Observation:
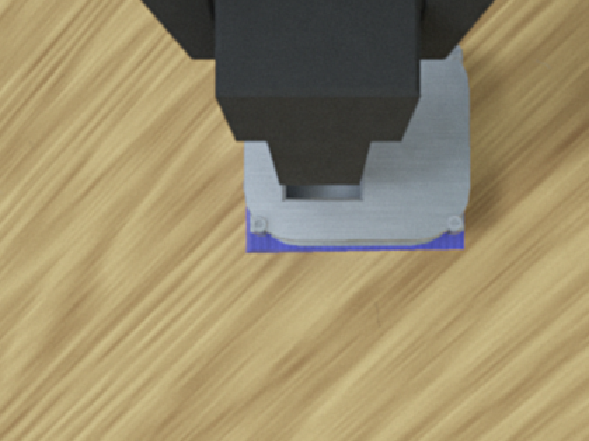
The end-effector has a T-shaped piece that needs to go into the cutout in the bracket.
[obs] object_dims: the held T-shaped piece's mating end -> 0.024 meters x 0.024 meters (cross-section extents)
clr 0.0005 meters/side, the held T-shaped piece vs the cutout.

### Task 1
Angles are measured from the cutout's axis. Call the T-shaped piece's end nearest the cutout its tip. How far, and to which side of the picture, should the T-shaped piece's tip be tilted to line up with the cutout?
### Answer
3° to the right
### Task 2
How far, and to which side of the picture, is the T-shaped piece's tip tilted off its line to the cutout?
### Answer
3° to the left
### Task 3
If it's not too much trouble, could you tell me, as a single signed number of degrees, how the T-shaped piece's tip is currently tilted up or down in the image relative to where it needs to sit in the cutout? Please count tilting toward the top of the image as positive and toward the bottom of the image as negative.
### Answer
-3°
